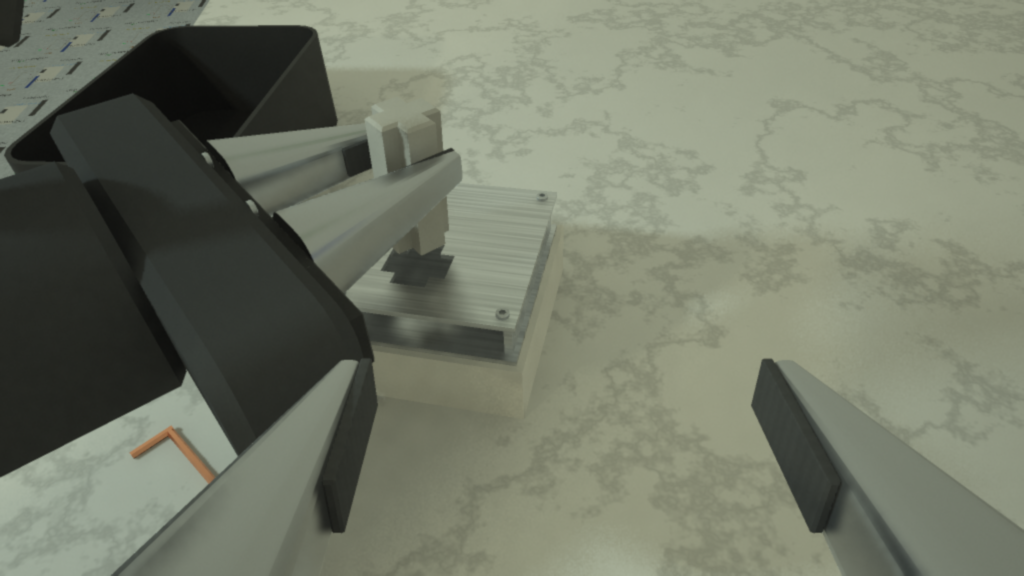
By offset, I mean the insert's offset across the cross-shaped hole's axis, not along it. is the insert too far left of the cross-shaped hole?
no

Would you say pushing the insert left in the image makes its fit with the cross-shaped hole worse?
No

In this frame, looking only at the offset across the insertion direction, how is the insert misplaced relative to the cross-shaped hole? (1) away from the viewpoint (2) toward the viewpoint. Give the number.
1

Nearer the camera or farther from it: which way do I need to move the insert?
Nearer the camera.

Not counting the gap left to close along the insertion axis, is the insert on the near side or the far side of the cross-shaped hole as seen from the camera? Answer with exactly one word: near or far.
far

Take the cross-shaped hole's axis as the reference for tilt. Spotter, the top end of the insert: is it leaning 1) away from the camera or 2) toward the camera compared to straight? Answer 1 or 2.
2

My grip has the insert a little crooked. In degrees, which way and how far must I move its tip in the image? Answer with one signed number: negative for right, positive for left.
-2°

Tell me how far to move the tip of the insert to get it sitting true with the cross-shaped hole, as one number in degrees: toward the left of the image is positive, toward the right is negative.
-2°
